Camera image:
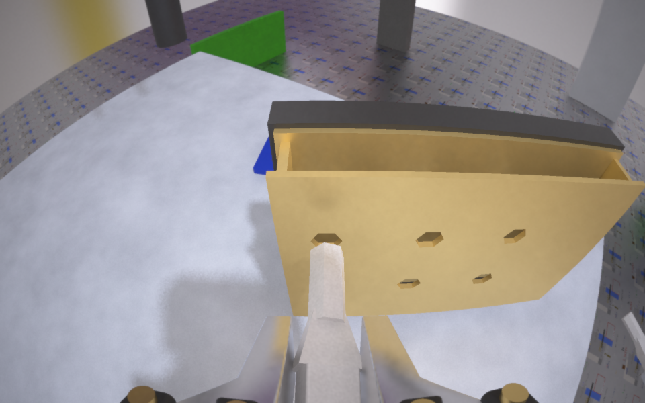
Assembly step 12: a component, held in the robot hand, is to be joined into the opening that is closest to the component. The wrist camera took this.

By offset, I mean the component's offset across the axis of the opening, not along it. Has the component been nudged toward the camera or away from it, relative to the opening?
Toward it

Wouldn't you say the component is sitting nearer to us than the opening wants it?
Yes

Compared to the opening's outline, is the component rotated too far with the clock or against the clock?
with

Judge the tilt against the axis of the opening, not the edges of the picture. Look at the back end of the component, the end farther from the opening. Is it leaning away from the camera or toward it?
Toward it
